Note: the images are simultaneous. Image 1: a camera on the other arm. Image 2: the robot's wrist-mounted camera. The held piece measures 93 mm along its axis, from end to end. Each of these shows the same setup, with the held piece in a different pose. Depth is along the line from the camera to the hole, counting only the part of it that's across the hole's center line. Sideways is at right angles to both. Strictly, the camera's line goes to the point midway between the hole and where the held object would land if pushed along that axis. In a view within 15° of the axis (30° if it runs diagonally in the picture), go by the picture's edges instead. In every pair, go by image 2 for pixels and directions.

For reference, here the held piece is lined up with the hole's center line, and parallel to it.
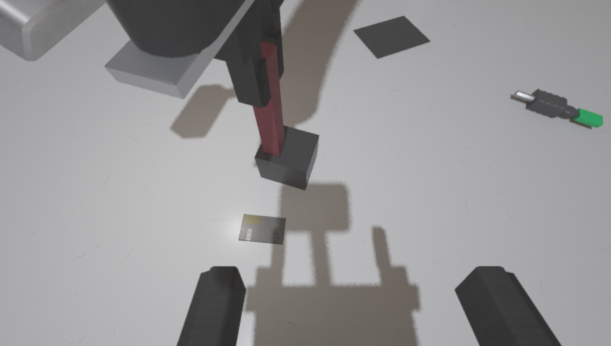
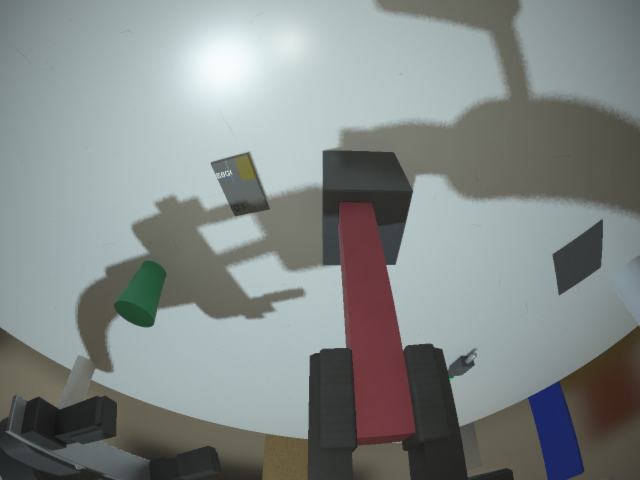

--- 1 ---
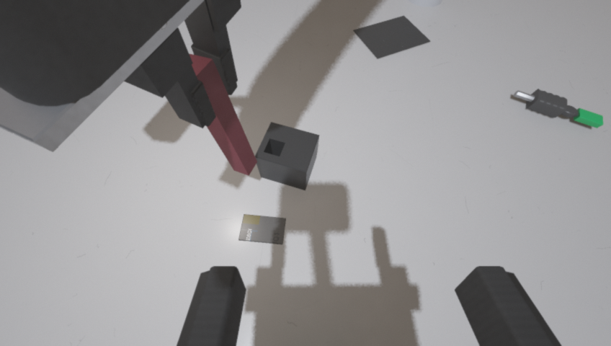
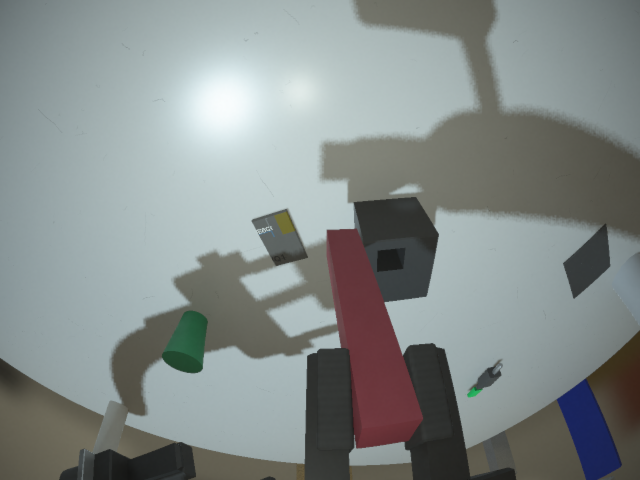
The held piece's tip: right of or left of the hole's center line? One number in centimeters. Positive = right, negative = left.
-2.17
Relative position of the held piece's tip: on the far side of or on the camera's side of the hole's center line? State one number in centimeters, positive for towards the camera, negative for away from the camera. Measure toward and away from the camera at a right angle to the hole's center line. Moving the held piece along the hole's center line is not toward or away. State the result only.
2.02
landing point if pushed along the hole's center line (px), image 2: (341, 240)

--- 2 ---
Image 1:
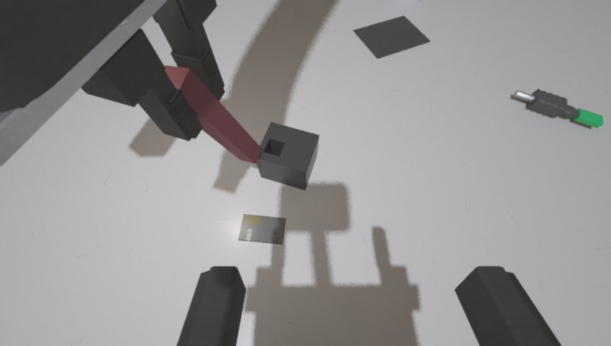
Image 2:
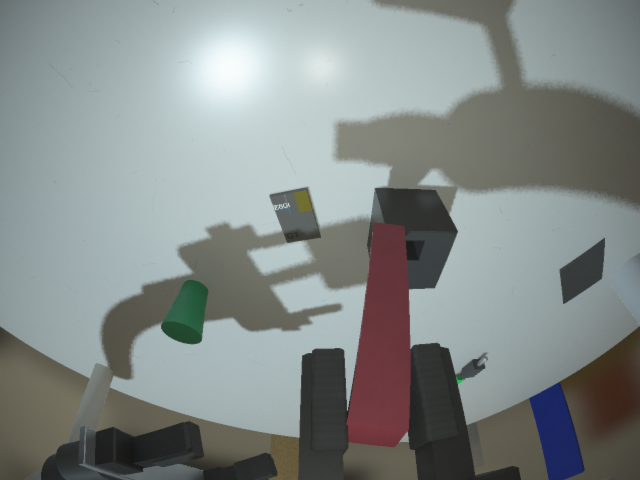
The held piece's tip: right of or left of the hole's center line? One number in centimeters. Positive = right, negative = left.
-0.87
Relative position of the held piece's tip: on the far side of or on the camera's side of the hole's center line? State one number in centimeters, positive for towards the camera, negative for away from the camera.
1.90
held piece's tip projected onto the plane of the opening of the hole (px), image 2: (385, 229)

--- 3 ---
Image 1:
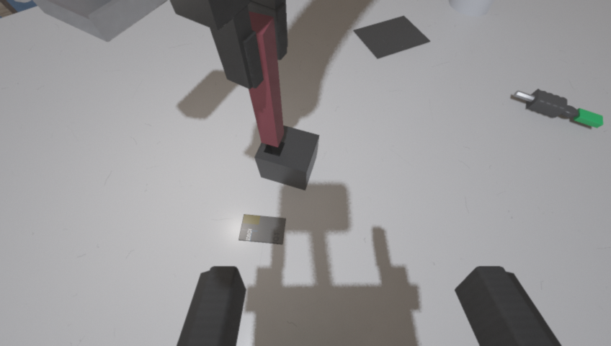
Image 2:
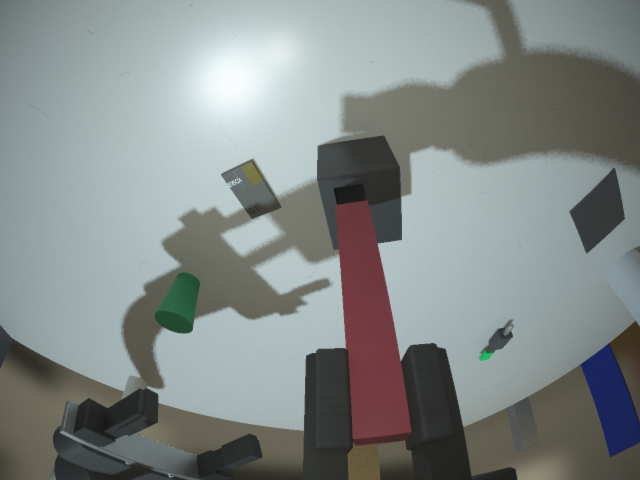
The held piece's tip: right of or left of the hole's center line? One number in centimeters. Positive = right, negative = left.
0.00
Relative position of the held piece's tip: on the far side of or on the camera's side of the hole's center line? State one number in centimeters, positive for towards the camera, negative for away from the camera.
0.01
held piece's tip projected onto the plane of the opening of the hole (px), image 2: (350, 198)

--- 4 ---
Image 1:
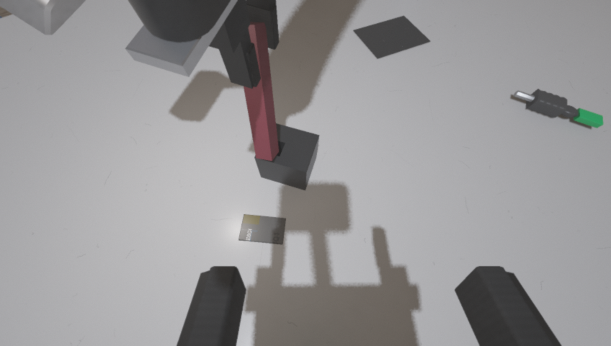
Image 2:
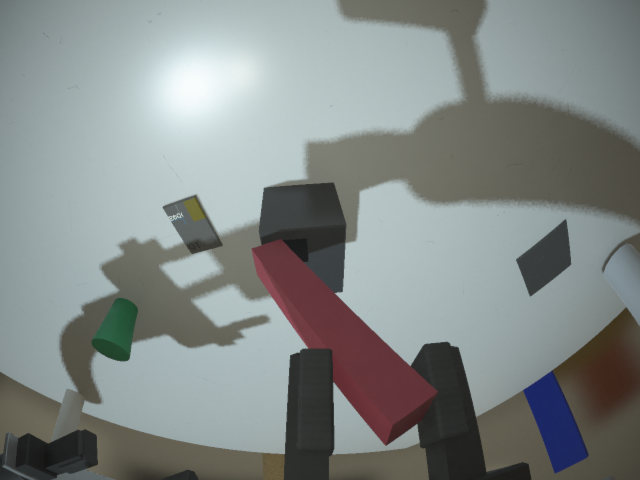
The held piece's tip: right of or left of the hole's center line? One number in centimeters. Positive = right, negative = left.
-1.11
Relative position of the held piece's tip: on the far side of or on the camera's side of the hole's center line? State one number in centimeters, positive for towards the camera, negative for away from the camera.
0.04
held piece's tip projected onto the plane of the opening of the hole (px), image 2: (268, 250)

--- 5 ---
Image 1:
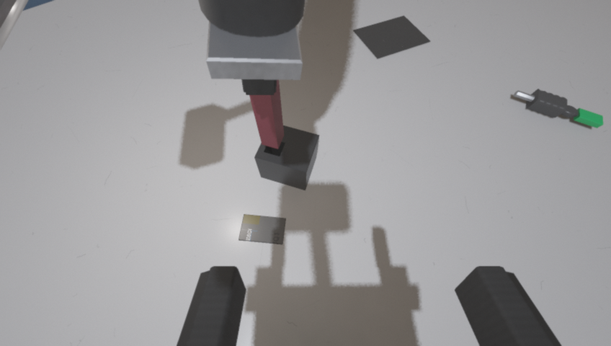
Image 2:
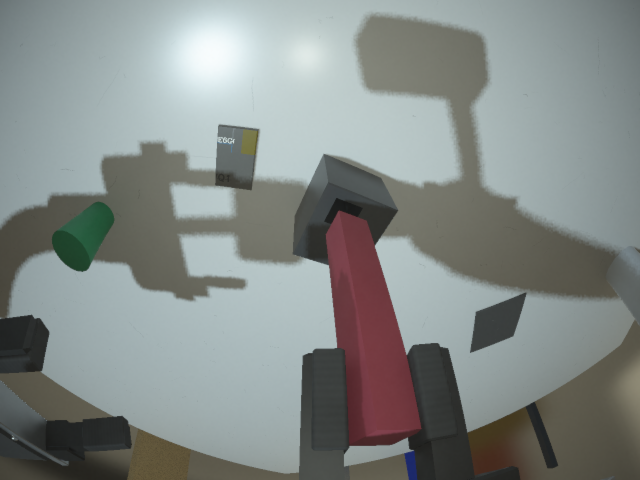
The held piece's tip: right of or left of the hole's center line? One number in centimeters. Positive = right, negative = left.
0.00
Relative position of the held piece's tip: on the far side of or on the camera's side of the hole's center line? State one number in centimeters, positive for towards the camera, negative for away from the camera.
0.02
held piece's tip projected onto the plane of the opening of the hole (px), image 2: (343, 214)
